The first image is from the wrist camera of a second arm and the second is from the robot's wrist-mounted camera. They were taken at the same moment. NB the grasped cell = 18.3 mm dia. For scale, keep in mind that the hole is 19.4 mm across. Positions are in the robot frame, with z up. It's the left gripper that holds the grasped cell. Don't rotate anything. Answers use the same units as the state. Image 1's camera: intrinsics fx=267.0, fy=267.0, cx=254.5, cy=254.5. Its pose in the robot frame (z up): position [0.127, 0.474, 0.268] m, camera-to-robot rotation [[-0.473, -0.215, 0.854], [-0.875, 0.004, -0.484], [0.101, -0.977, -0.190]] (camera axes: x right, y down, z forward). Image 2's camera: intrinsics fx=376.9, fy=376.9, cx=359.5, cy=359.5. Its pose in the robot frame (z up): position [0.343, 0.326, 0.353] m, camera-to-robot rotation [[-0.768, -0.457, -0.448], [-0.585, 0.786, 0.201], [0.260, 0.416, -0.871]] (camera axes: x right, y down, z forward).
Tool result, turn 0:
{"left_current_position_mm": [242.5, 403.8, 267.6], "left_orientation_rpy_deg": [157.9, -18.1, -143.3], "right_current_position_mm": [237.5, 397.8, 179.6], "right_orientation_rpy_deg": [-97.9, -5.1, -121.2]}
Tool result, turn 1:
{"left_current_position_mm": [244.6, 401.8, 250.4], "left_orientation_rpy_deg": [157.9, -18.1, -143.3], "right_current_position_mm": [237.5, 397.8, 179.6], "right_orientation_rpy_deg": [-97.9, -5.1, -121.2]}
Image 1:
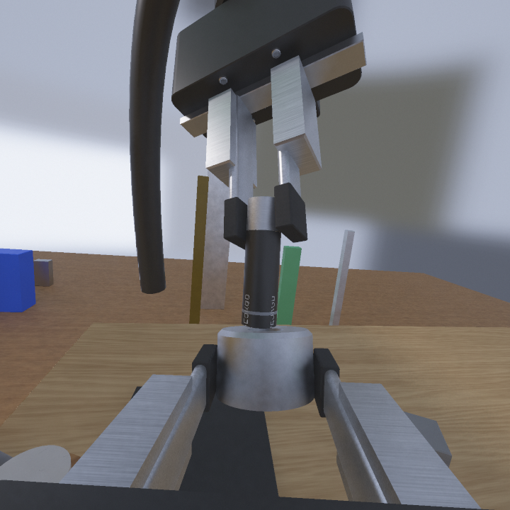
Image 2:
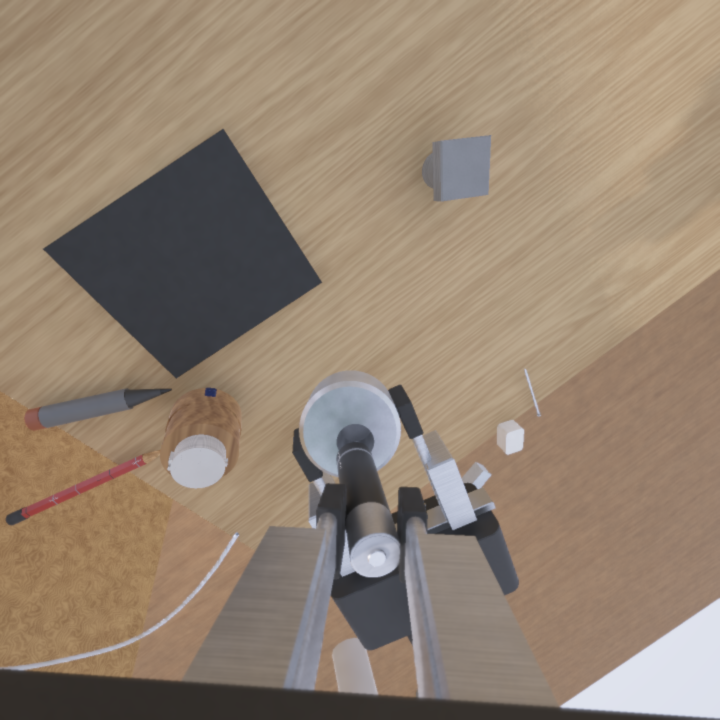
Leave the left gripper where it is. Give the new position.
[244.6, 401.8, 250.4]
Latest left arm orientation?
[157.9, -18.1, -143.3]
